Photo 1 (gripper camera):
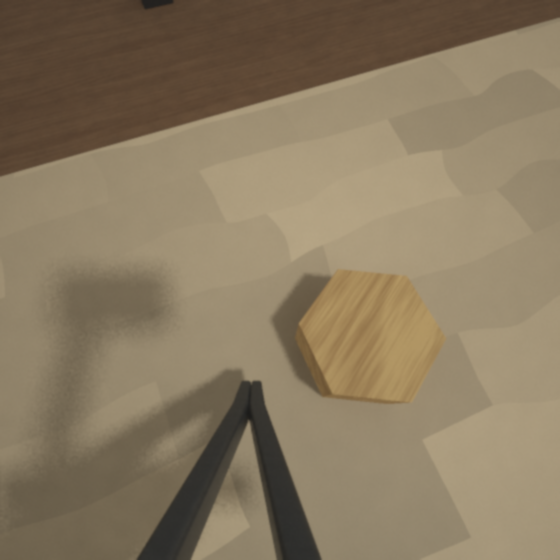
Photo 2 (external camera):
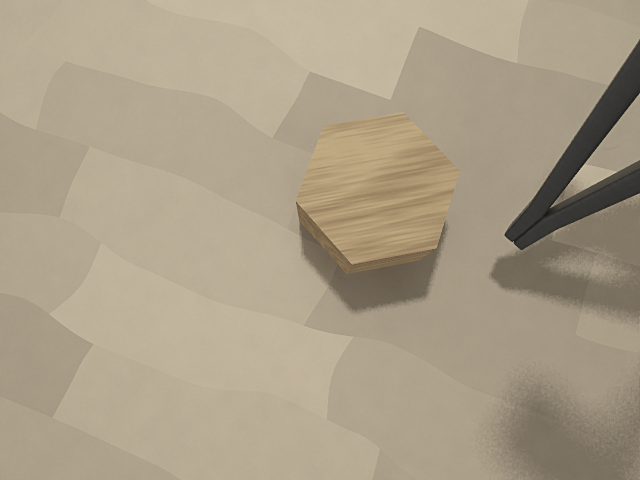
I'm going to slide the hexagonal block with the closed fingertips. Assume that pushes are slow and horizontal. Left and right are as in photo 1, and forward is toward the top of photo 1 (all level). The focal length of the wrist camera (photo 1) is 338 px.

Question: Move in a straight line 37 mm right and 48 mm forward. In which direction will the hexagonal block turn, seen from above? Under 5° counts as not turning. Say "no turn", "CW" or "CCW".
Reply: CW
